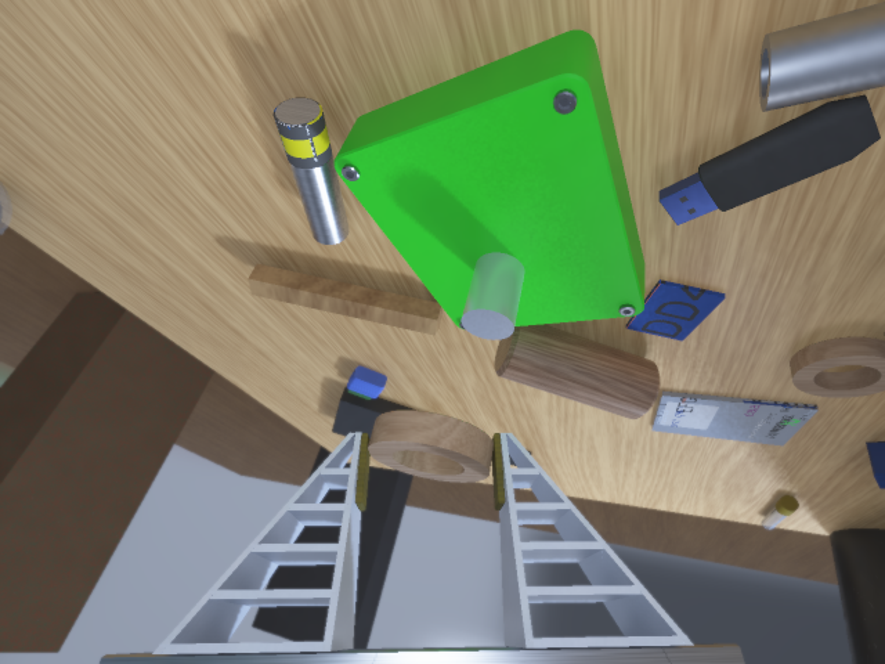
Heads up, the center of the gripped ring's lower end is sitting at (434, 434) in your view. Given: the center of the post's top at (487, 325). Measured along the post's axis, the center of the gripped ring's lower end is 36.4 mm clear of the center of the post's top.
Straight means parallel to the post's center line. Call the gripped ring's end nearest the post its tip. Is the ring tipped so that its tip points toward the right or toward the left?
Its tip points toward the left.

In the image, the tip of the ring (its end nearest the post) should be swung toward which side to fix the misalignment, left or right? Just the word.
right

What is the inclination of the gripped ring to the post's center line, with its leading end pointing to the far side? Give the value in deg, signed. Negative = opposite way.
0.3

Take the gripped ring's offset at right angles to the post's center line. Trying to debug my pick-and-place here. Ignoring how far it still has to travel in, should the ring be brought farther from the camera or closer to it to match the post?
Closer

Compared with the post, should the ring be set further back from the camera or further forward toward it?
Further forward

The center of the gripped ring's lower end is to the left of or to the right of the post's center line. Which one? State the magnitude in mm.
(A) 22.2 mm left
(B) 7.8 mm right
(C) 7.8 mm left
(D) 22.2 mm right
C

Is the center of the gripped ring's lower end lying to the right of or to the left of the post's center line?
left
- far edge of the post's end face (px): (483, 338)
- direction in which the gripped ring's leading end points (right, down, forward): [0.18, -0.84, 0.50]
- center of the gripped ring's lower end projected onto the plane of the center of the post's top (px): (461, 328)
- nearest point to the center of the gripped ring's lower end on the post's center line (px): (462, 435)
